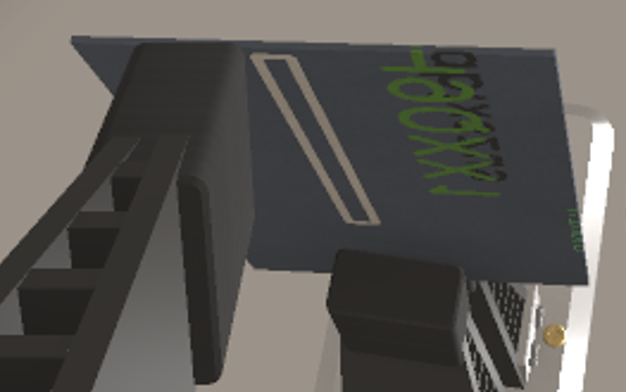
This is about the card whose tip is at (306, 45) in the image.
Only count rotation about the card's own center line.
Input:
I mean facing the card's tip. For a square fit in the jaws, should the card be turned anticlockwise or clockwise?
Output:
clockwise
